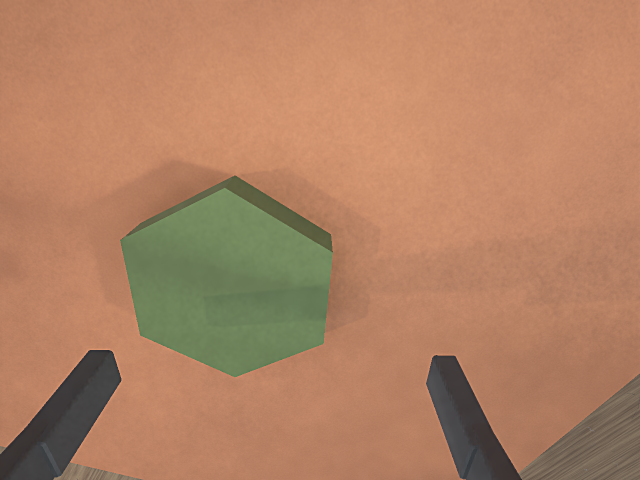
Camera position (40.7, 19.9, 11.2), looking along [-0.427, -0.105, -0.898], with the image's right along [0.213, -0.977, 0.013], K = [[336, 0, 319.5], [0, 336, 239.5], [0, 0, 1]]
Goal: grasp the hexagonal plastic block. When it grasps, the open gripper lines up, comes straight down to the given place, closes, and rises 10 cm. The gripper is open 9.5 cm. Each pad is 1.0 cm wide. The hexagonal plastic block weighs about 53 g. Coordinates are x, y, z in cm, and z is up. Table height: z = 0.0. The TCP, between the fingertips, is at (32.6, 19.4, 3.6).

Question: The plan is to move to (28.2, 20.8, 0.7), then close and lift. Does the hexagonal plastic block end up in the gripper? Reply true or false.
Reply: false

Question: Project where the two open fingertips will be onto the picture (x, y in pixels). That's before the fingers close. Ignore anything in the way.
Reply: (125, 380) and (343, 383)

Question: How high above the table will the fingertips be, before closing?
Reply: 0.7 cm

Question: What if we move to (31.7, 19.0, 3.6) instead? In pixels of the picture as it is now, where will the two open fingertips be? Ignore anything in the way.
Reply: (131, 386) and (429, 390)

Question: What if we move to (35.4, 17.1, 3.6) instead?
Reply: (200, 304) and (539, 310)

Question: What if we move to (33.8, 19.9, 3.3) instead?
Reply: (107, 323) and (424, 329)
